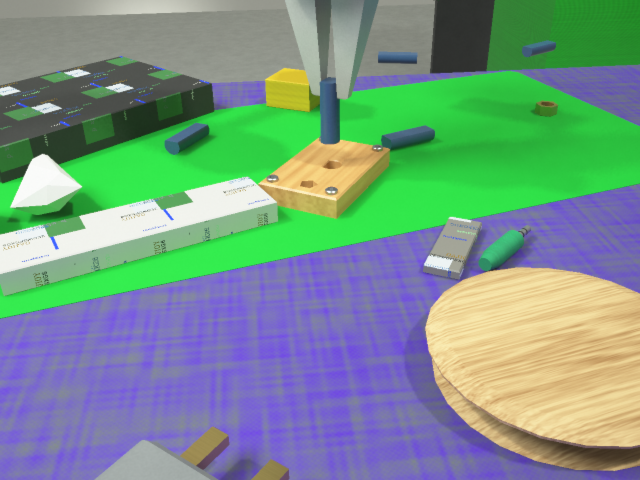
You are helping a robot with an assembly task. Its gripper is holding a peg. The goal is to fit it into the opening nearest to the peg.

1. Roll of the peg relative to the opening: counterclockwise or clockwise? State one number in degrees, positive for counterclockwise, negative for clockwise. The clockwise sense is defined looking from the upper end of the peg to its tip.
-1
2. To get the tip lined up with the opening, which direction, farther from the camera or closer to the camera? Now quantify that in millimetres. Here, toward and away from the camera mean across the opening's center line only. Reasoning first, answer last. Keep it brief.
Tip at (329, 140), opening at (331, 164)
Gap along the axis ≈ 14.1 mm
Pushed straight in, it lands at (329, 164)
Its miss has a component of 0.5 px closer to the camera
Scale that way ≈ 0.74 px/mm
Offset = 0.5 / 0.74 = 0.7 mm
So: Farther, 0.7 mm
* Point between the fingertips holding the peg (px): (331, 96)
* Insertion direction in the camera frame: [0.01, 0.86, 0.51]
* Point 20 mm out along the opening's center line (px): (331, 129)
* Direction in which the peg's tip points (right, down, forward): [0.02, 0.86, 0.50]
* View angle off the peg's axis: 68 degrees
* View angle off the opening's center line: 66 degrees
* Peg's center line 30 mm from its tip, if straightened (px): (329, 86)
